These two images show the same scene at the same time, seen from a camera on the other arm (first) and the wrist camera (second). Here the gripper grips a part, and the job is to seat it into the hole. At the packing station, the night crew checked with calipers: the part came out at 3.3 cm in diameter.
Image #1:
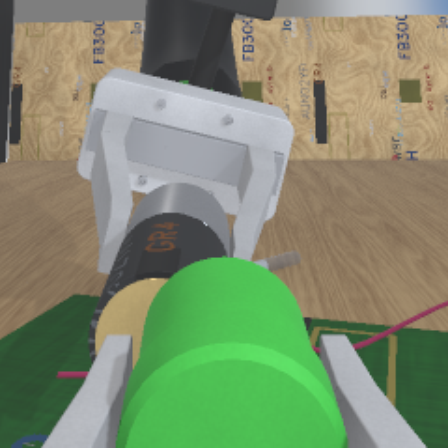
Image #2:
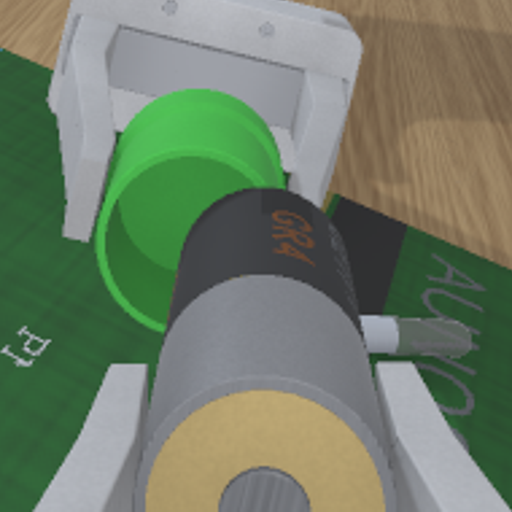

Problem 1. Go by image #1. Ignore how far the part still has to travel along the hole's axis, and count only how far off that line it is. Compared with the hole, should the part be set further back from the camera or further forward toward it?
Further forward
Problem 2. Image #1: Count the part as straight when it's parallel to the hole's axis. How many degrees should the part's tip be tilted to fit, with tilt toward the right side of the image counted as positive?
2°
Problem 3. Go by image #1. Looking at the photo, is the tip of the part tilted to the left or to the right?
To the left.
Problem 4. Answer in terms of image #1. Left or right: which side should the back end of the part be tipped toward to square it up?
Left
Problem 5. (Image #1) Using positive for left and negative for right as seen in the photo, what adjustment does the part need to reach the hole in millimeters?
-14.9 mm
